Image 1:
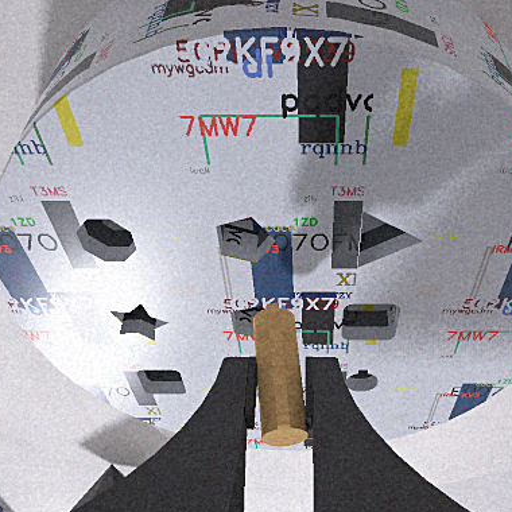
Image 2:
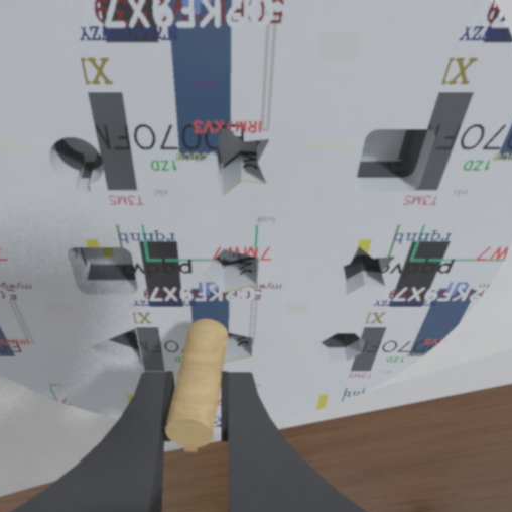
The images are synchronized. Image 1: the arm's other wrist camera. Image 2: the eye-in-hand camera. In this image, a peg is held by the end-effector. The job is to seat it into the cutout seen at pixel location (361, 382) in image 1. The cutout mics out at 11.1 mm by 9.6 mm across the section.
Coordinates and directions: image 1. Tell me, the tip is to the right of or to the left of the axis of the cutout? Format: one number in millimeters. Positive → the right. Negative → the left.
-21.9
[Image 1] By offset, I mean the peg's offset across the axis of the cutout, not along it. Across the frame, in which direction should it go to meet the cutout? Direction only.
right
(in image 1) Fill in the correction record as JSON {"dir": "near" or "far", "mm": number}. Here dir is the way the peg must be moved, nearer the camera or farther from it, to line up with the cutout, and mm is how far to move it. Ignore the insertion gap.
{"dir": "far", "mm": 38.4}
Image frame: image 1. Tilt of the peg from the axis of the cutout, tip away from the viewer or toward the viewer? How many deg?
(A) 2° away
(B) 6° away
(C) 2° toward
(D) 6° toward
D
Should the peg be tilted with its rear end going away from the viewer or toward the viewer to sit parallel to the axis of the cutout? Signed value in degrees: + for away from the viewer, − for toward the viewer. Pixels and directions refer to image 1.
-6
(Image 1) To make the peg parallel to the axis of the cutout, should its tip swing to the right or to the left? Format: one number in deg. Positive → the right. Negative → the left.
6
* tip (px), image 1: (273, 319)
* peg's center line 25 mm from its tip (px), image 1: (283, 421)
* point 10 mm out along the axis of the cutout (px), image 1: (363, 412)
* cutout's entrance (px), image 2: (76, 162)
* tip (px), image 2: (207, 334)
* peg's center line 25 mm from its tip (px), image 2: (191, 419)
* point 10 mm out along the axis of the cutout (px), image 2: (67, 196)
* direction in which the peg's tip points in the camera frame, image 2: [0.11, -0.75, 0.65]
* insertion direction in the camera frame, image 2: [0.00, -0.82, 0.57]
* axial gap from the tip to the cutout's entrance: 8.6 mm
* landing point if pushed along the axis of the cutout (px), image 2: (208, 307)
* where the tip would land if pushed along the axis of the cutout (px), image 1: (275, 291)
